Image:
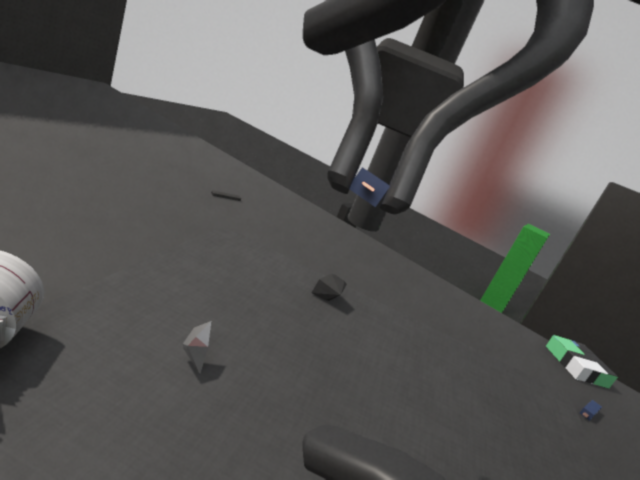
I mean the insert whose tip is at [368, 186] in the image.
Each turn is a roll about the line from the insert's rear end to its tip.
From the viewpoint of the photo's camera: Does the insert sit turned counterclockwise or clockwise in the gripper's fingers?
clockwise

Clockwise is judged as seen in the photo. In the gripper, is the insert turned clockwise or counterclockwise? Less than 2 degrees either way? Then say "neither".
clockwise

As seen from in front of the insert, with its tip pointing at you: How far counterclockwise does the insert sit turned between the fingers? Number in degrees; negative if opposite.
-11
